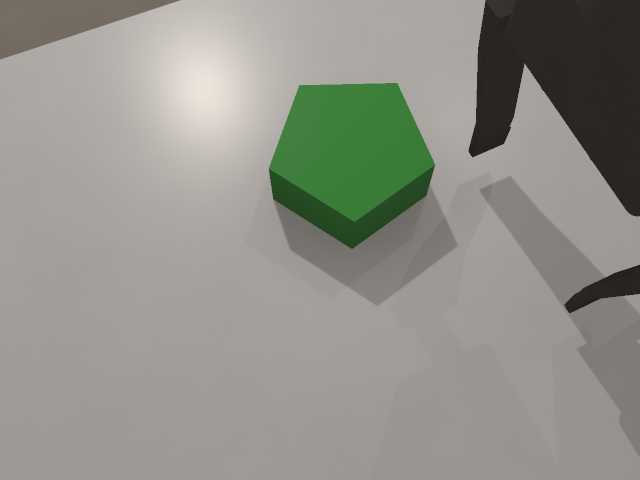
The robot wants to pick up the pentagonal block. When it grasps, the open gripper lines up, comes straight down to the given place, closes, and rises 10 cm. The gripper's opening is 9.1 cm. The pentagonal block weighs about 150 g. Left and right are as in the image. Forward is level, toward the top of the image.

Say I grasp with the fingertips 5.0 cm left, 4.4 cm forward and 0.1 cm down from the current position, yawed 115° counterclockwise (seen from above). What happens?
A finger hits the pentagonal block on the way in.
